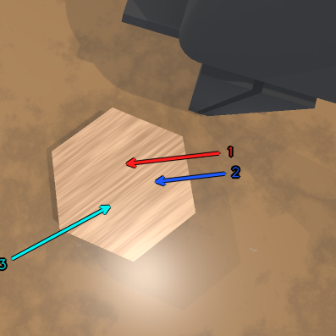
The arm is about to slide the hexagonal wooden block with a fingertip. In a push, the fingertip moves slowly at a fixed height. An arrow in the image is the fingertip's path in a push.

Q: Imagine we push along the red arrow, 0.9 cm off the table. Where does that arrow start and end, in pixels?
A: From (218, 153) to (127, 163)

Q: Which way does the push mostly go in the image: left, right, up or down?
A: left

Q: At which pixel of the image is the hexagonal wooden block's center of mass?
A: (120, 183)

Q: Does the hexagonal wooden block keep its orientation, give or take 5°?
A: No
